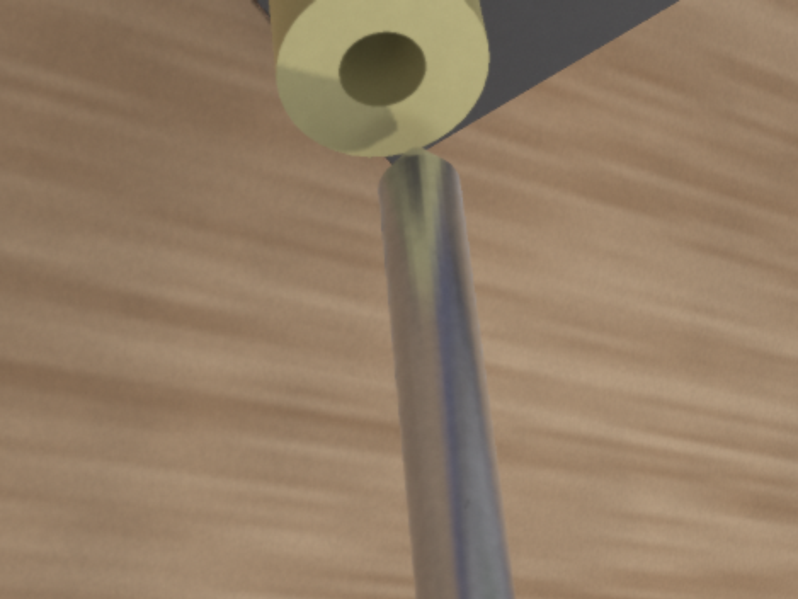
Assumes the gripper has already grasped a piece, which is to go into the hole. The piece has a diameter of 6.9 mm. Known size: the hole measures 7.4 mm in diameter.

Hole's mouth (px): (382, 69)
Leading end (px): (415, 156)
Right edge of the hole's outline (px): (425, 61)
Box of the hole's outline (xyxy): [338, 31, 425, 106]
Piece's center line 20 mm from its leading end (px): (433, 316)
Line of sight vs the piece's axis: 39°
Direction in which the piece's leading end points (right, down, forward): [0.00, -0.78, 0.62]

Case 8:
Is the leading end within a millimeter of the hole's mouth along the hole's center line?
No
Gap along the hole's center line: 3 mm
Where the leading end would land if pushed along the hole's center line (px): (411, 133)

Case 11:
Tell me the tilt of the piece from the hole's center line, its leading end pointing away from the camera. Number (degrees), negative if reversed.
-1

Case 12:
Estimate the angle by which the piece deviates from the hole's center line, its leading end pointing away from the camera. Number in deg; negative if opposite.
-1

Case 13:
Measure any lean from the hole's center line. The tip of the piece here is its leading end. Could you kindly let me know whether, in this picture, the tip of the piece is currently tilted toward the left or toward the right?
The tip is tilted toward the right.

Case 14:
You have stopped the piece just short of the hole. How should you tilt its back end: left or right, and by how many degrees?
Right, 2°

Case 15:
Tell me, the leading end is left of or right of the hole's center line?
Right

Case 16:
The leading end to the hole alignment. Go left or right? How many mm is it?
Left, 2 mm

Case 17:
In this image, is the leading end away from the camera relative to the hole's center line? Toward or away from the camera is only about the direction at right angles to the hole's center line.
Yes

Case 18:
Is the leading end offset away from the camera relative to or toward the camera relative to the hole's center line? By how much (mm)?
Away, 7 mm
